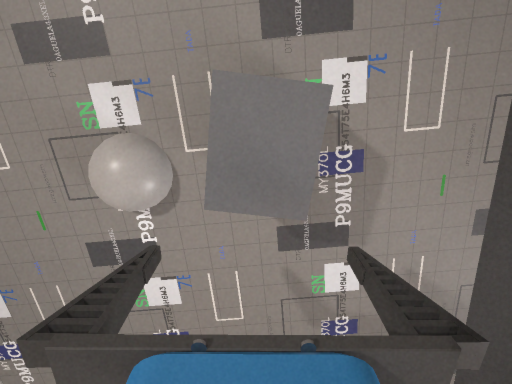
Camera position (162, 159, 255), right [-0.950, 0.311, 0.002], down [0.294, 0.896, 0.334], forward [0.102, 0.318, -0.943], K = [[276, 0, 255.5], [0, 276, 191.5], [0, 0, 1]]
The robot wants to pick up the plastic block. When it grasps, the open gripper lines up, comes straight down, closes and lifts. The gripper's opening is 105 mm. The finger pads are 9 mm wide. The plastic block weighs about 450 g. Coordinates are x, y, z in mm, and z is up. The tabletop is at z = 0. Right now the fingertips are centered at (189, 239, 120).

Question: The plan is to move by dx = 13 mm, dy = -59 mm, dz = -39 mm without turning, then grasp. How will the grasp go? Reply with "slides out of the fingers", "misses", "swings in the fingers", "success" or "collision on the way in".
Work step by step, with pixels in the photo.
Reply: Open fingertips: (123, 147) and (289, 148)
Their height above the table: 81 mm
Way in: a finger hits the plastic block at (295, 147).
Answer: collision on the way in

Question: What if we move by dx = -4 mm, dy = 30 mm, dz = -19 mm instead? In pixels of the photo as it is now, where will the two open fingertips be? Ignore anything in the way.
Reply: (195, 273) and (354, 274)

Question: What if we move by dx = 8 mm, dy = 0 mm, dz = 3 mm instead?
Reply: (145, 259) and (334, 260)
